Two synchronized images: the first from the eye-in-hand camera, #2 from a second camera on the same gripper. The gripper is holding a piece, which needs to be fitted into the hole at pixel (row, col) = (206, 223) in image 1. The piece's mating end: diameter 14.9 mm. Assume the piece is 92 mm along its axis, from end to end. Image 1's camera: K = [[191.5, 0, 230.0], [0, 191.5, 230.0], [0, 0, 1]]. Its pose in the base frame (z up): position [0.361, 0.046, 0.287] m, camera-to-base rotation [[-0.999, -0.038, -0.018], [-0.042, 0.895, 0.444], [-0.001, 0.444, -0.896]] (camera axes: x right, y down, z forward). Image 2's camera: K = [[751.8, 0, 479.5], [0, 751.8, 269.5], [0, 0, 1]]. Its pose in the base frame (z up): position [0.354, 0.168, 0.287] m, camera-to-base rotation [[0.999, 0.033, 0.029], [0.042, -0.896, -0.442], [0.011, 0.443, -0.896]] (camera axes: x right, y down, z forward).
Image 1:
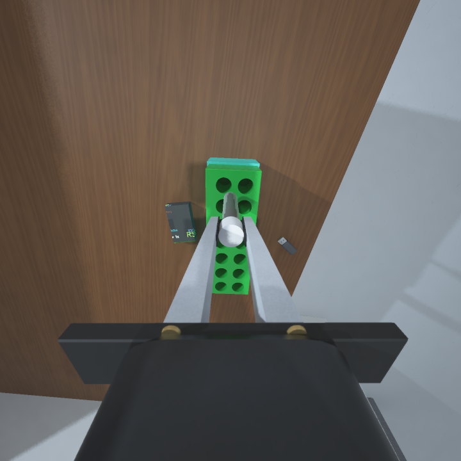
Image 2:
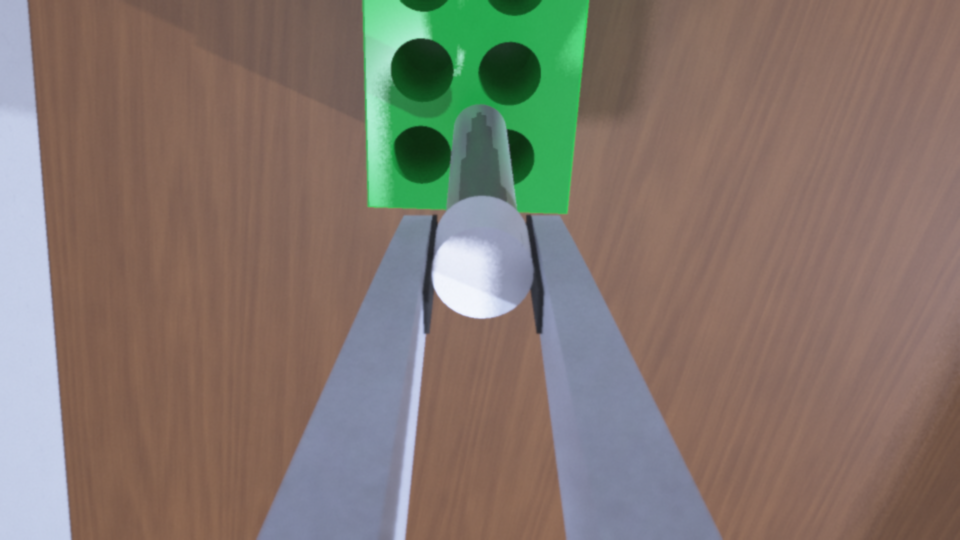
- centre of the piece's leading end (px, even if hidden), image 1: (230, 197)
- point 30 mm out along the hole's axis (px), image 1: (222, 215)
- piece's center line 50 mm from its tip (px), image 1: (230, 214)
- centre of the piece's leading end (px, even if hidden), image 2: (479, 129)
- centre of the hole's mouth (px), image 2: (509, 74)
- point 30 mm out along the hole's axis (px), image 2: (515, 99)
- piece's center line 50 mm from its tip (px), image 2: (481, 190)
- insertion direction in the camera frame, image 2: [-0.01, -0.44, 0.90]
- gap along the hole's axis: 10 mm
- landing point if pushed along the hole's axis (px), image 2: (479, 120)
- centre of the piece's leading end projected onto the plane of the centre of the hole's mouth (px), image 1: (230, 195)
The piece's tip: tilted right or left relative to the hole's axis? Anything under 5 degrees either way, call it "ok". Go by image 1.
ok
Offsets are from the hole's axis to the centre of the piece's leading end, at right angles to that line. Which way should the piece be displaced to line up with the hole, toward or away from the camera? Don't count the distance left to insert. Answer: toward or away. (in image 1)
away
